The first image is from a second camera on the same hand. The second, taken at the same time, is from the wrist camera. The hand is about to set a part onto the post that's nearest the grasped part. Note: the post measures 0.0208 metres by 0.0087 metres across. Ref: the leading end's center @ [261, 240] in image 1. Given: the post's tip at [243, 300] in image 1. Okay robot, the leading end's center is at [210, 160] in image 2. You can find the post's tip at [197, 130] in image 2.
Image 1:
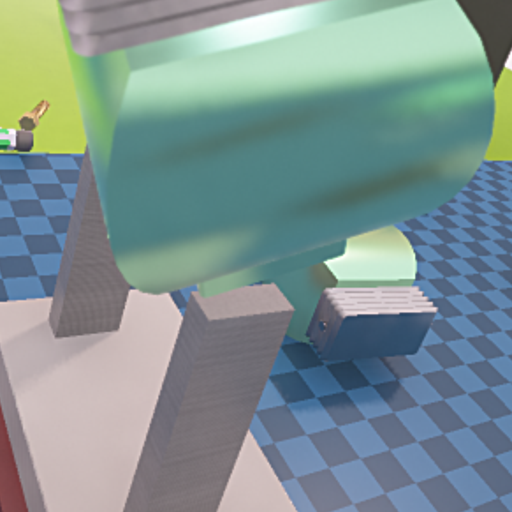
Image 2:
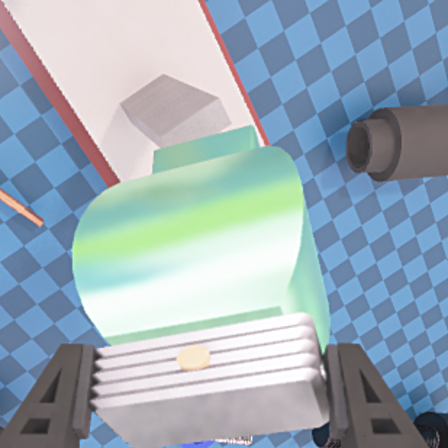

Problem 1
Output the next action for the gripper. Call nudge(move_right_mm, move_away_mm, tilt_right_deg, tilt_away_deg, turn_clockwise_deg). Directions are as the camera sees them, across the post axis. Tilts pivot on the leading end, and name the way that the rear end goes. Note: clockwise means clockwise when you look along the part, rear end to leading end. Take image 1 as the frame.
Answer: nudge(0.6, 5.1, 11, 30, -8)
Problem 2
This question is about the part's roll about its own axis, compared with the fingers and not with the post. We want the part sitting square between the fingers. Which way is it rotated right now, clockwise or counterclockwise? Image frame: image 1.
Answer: Right now it's rotated counterclockwise, by 17.0°.
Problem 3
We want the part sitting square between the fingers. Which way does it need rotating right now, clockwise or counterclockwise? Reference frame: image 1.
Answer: It needs rotating clockwise, by 17.0°.
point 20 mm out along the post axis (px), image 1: [271, 220]
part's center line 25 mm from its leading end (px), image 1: [259, 159]
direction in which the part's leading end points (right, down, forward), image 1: [0.03, 0.65, 0.76]
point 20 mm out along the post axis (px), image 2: [218, 143]
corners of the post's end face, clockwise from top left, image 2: [161, 137], [219, 97], [232, 123], [175, 161]
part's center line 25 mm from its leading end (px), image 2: [210, 225]
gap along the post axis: 18 mm
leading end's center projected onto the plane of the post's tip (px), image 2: [192, 147]
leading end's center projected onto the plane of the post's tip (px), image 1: [236, 313]
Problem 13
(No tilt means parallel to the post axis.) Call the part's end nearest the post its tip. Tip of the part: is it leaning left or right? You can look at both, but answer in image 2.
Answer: Right.
